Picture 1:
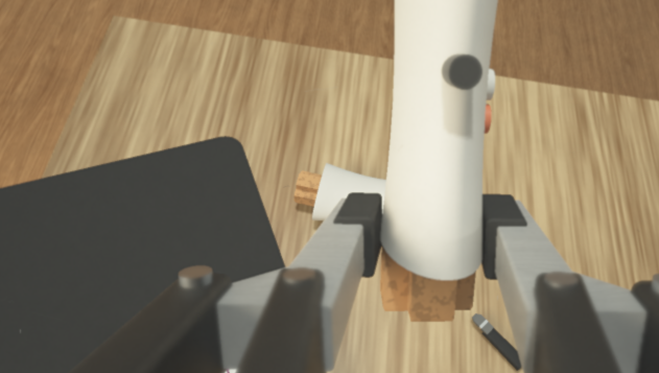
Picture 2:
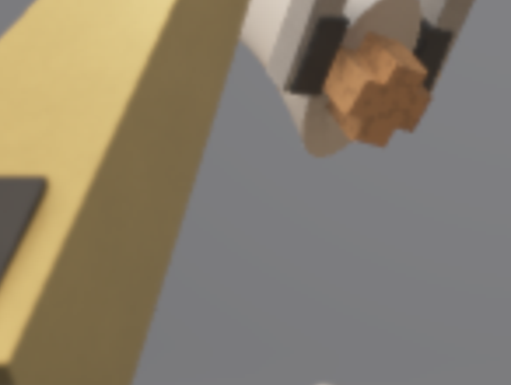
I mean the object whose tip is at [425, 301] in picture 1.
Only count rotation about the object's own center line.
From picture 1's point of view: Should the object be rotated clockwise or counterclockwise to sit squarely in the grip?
clockwise
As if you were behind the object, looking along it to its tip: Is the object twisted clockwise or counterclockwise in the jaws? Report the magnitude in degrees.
counterclockwise, 9°
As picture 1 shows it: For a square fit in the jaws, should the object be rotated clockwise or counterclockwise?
clockwise
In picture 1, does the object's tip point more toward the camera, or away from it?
away
